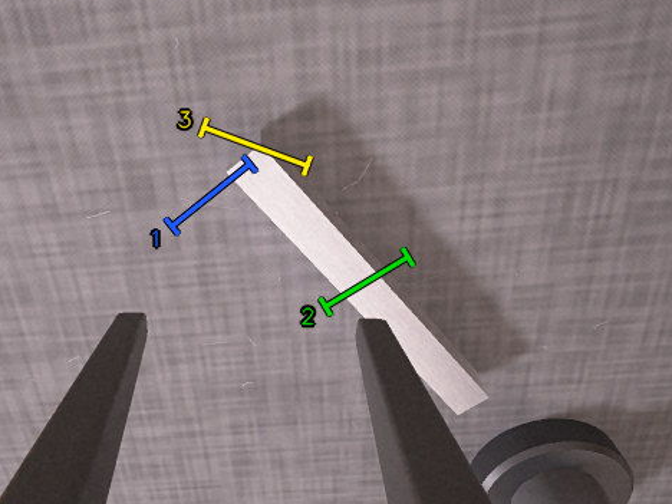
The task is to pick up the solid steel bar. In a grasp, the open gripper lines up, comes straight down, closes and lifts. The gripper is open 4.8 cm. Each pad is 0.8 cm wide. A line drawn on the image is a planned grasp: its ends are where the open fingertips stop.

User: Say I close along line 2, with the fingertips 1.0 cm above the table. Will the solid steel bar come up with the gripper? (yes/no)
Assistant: yes
